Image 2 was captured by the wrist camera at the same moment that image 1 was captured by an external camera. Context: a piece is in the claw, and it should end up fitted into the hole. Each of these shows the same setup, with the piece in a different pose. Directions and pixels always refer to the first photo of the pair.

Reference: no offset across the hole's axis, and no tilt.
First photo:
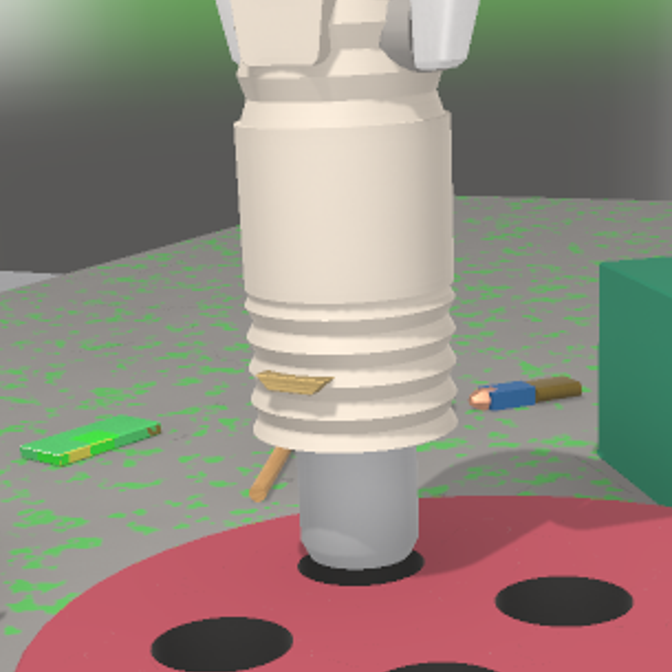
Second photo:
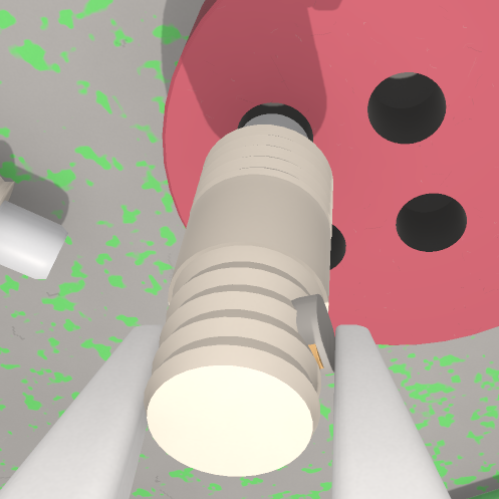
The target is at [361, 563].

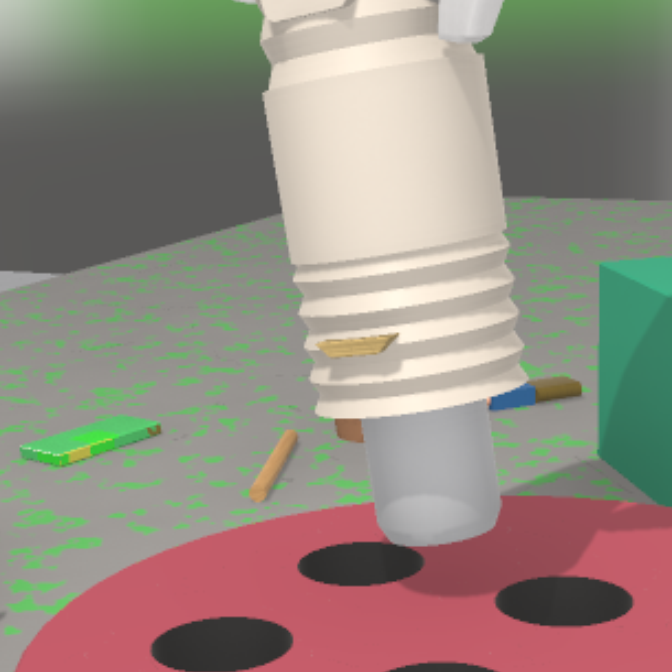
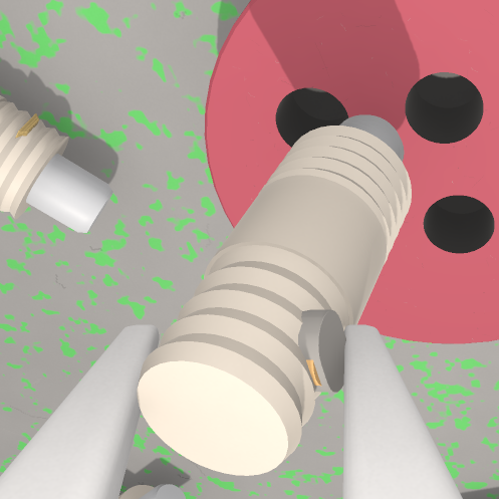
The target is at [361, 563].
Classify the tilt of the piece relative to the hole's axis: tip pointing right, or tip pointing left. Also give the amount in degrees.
right, 7°

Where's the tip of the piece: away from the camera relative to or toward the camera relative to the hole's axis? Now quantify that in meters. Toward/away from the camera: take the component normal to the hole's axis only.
toward, 0.012 m
